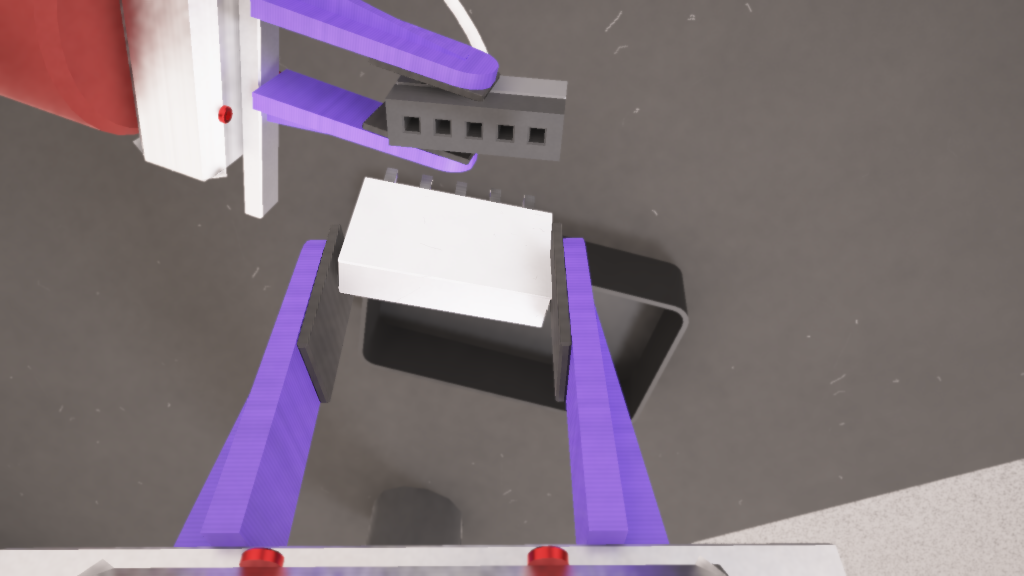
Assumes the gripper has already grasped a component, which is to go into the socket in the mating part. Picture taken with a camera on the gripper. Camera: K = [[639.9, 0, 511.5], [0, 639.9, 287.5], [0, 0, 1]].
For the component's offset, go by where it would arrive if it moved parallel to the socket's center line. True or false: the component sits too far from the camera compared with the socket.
True
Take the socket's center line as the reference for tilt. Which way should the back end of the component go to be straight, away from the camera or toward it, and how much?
Toward the camera, 6 degrees.
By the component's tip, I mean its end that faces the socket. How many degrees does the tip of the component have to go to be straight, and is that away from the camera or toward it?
6°, away from the camera
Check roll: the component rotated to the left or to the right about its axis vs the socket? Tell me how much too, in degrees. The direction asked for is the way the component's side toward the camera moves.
10 deg right
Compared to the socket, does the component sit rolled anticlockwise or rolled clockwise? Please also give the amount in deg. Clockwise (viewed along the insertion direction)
10 deg clockwise
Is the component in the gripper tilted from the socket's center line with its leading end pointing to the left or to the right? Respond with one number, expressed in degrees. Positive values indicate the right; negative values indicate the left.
-6
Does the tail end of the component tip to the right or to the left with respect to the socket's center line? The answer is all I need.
Right
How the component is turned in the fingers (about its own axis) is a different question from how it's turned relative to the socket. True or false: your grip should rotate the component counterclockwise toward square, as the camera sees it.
True
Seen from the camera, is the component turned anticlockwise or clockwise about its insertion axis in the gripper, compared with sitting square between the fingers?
Clockwise
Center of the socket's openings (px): (473, 130)
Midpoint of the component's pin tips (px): (461, 186)
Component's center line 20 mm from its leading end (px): (452, 244)
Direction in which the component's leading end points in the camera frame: [0.04, -0.72, 0.69]
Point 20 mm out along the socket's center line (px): (460, 167)
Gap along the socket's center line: 21.0 mm
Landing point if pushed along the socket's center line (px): (474, 145)
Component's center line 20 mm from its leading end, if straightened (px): (445, 233)
